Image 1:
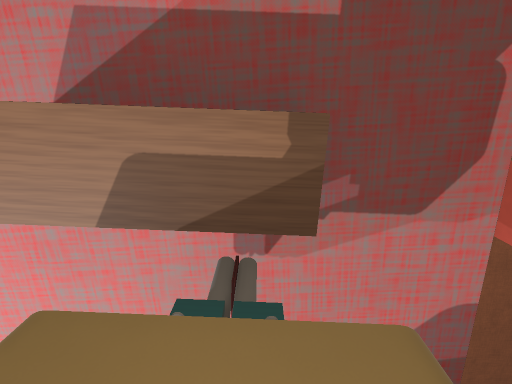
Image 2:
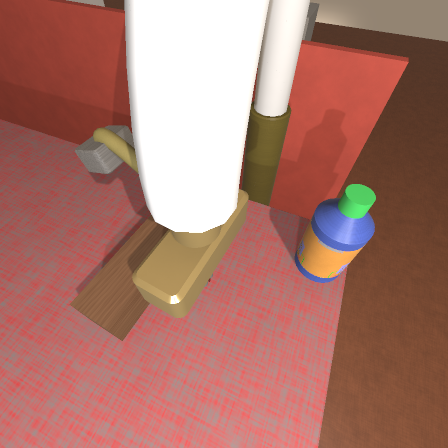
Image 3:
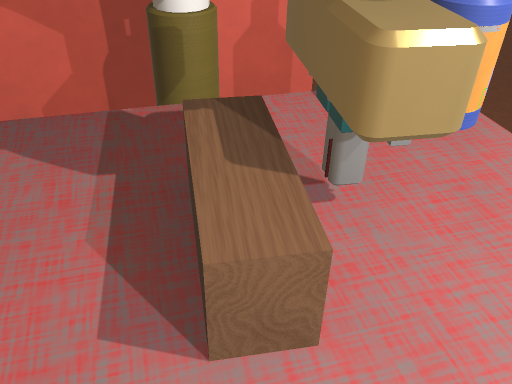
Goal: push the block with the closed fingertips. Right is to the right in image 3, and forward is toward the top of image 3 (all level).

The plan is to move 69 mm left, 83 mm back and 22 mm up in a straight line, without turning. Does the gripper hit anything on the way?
Yes
